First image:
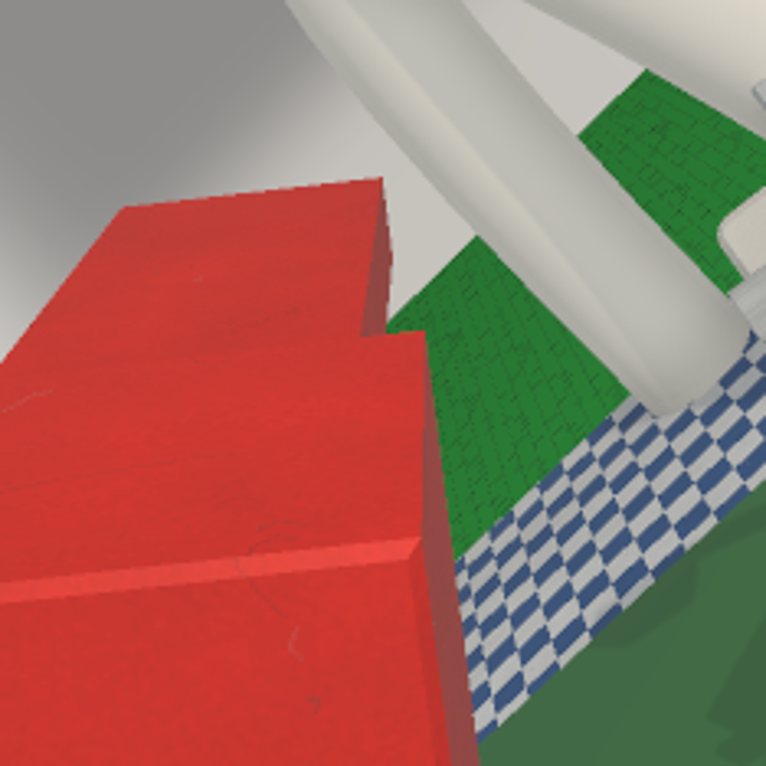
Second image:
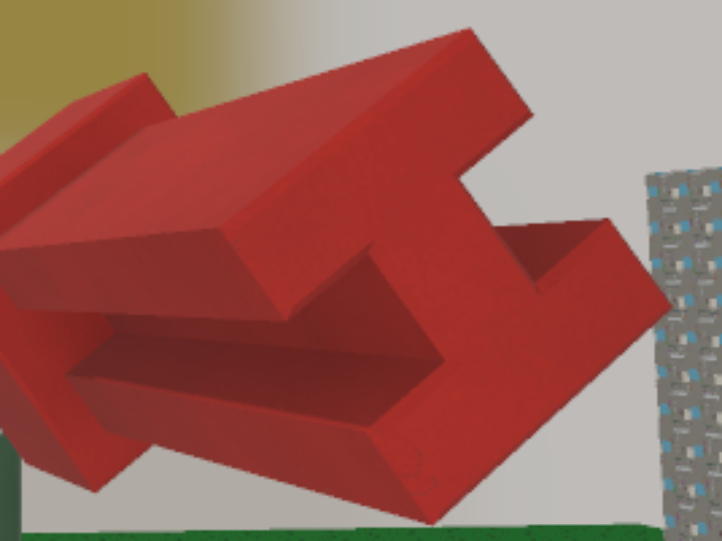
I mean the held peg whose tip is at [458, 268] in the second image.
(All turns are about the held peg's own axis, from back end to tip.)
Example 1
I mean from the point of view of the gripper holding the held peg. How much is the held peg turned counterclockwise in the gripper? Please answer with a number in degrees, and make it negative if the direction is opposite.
7.3
